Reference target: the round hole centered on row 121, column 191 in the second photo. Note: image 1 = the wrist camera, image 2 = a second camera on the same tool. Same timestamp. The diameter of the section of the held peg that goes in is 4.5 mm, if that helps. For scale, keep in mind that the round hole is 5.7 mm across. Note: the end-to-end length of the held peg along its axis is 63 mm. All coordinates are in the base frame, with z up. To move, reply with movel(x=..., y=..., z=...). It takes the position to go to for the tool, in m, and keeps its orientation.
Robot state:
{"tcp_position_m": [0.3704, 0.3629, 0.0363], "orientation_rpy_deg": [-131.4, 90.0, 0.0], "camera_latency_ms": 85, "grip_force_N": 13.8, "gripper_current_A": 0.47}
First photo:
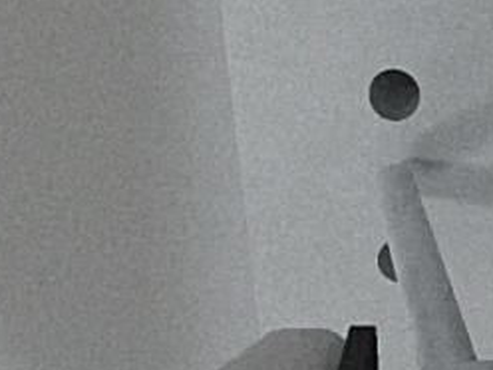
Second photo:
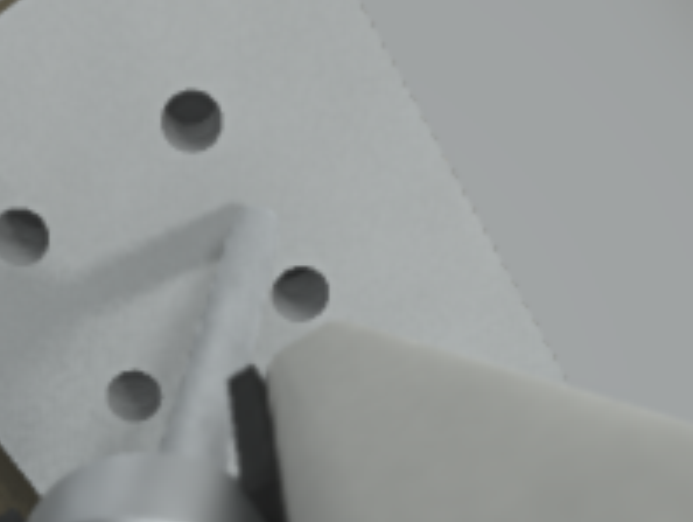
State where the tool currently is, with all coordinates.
[0.3704, 0.3629, 0.0363]
